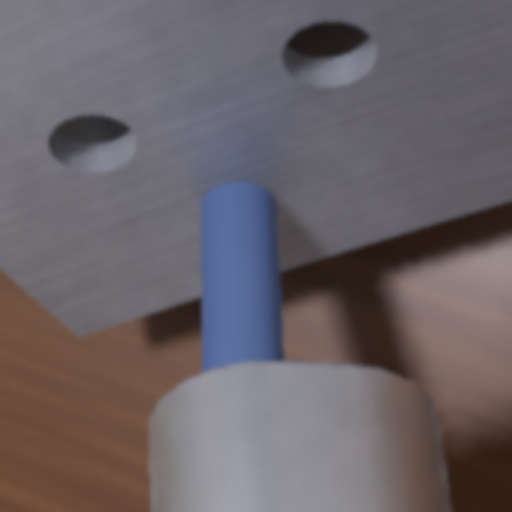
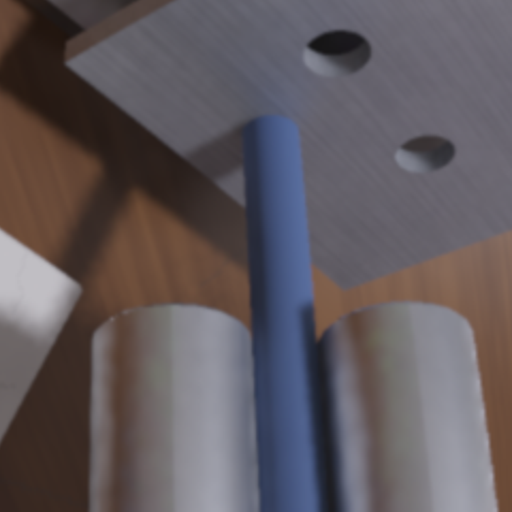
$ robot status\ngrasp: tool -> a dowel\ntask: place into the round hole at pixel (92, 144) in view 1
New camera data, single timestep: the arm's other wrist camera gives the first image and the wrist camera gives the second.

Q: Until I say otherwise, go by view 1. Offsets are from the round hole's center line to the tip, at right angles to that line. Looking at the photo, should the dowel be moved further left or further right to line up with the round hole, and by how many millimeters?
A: Further left, 8.6 mm

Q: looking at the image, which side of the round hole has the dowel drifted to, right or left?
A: right

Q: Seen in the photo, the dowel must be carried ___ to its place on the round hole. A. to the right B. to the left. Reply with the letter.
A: B

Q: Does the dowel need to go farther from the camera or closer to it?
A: Closer to the camera, by 5.8 mm.

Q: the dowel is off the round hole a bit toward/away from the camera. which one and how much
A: away, 5.8 mm
